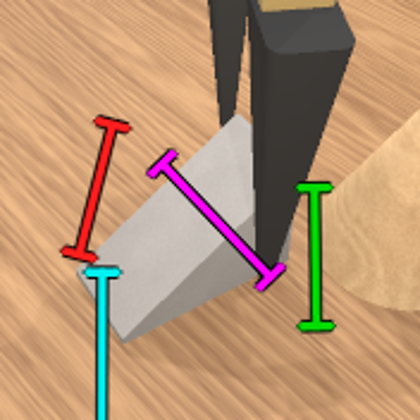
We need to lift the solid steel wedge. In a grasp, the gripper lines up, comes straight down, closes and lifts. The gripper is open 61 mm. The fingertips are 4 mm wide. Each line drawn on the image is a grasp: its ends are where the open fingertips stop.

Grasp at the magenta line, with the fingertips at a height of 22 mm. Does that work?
Yes.
